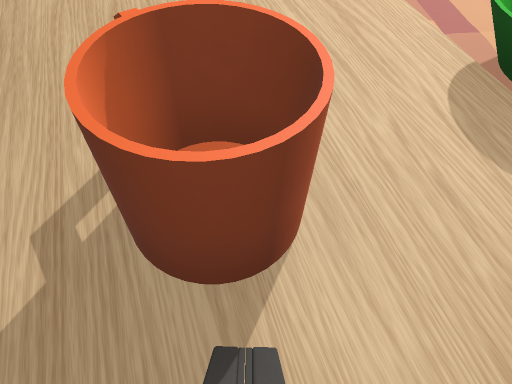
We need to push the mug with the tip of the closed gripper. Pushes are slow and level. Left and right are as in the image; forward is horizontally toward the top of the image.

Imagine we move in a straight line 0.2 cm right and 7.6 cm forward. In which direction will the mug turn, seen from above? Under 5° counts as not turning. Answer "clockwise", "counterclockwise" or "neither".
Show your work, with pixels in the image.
The push goes from (245, 360) to (251, 190).
In the image, it goes mostly up.
The center of mass is at (205, 151). Projected to the push's height, it's at (209, 183).
The push's line passes right of the center of mass.
Pushing up, right of the center of mass, turns it counterclockwise.
Answer: counterclockwise
